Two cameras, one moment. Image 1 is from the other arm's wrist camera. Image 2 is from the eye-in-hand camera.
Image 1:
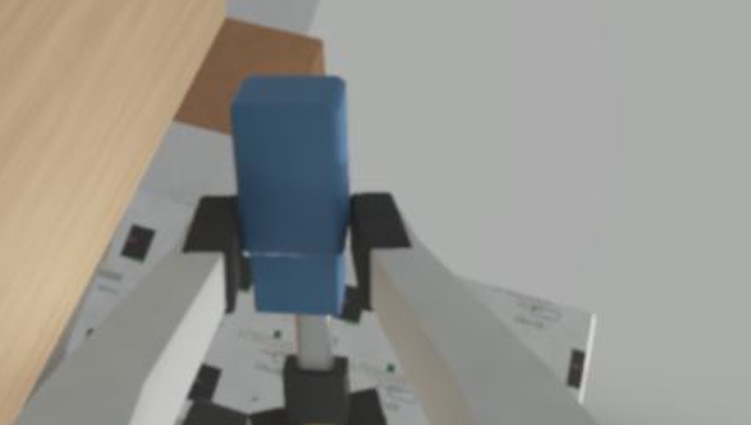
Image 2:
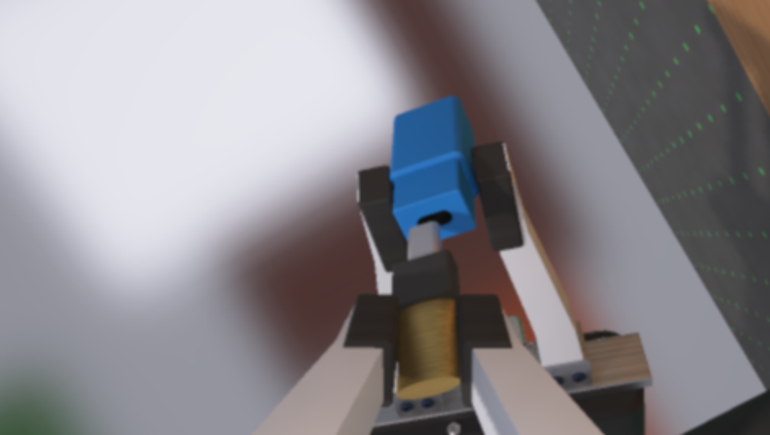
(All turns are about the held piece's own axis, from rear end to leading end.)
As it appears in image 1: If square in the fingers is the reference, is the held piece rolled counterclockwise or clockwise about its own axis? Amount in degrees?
clockwise, 21.0°
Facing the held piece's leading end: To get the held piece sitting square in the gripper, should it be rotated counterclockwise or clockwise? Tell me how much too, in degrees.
counterclockwise, 21.0°
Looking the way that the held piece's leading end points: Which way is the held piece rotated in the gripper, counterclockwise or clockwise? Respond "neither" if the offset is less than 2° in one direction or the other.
counterclockwise
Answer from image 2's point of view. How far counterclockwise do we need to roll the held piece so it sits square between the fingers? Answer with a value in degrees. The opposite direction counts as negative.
-21.0
